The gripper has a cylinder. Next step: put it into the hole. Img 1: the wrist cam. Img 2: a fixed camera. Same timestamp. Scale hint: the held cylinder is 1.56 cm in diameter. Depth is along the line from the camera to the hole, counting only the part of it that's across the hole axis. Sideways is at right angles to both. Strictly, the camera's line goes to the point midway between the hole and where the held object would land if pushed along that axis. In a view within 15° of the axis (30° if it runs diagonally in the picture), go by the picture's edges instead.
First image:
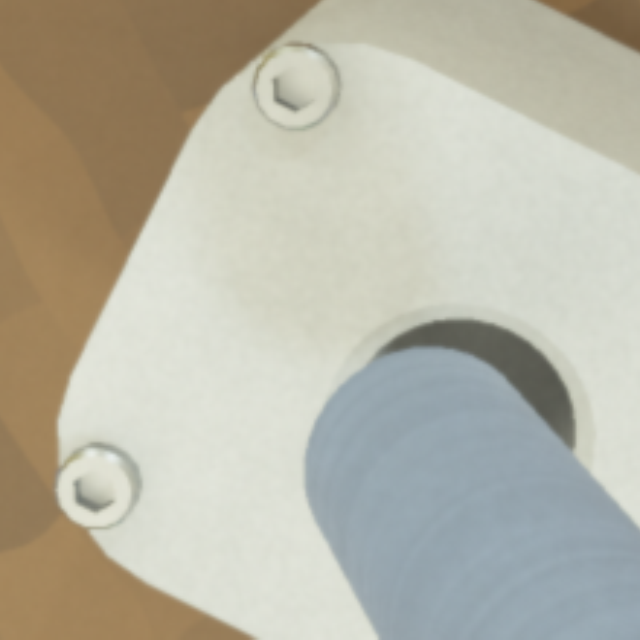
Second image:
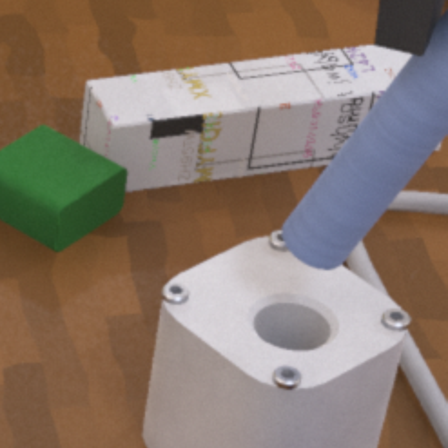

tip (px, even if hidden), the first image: (417, 458)
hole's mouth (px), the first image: (458, 437)
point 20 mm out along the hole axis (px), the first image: (420, 539)
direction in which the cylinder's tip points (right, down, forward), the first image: [-0.32, -0.11, 0.94]
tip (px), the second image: (311, 245)
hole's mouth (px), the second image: (292, 321)
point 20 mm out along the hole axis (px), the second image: (307, 252)
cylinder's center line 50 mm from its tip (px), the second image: (434, 88)
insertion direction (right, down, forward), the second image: [0.02, 0.74, 0.67]
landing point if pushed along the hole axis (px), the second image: (298, 308)
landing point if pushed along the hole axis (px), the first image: (452, 372)

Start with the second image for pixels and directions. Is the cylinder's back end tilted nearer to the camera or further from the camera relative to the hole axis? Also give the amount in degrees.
nearer, 3°

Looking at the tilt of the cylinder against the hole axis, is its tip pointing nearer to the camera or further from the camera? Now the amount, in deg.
further, 3°

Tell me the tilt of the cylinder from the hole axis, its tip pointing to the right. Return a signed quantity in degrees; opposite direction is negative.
-21

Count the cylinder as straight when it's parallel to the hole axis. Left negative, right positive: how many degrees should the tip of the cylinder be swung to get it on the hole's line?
21°

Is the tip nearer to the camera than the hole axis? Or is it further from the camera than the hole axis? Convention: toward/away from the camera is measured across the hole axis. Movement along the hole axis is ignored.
further

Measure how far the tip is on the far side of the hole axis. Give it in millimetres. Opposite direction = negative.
5.0

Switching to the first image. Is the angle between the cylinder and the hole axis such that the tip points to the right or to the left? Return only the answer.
left

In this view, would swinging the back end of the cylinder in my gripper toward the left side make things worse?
No
